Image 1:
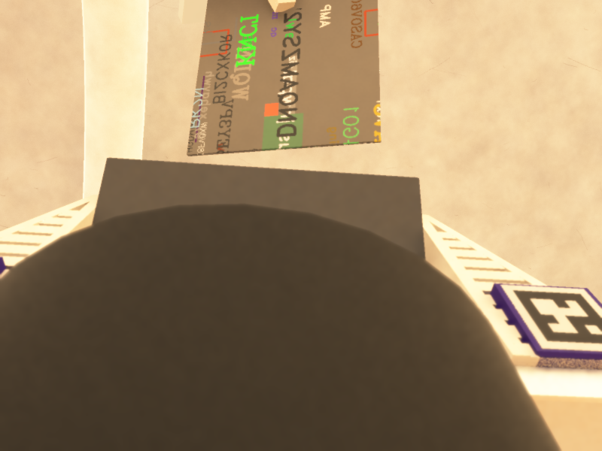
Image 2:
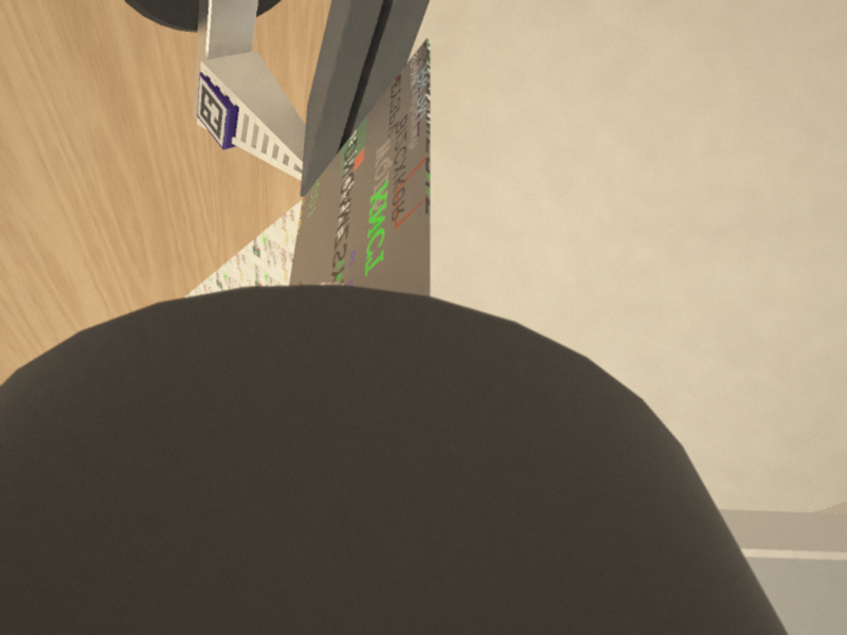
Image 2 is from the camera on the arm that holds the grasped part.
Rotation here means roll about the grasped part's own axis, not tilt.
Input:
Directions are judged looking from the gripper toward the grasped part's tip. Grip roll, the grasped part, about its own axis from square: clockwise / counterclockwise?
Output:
Clockwise
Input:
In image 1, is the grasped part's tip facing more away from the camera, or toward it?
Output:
Toward
